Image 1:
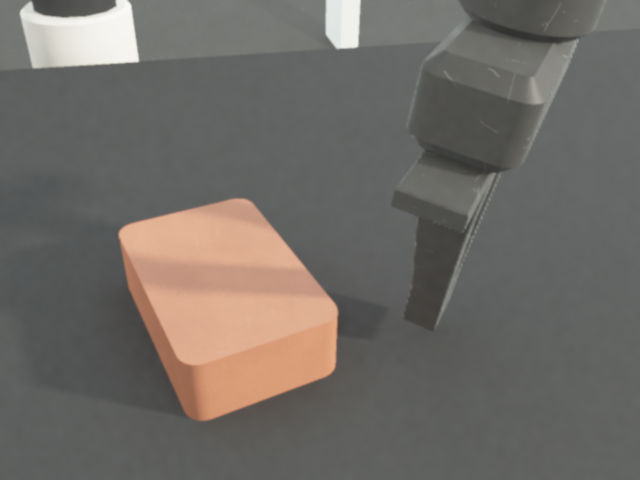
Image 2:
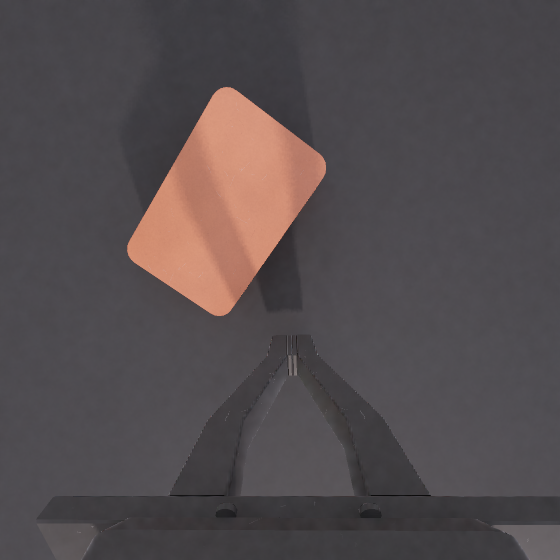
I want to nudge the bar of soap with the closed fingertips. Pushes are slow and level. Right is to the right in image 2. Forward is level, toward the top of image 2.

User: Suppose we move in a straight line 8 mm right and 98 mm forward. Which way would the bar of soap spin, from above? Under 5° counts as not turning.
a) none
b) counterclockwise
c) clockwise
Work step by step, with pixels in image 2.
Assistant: The push goes from (291, 344) to (309, 165).
In image 2, it goes mostly up.
The center of mass is at (229, 213).
The push's line passes right of the center of mass.
Pushing up, right of the center of mass, turns it counterclockwise.
Answer: b
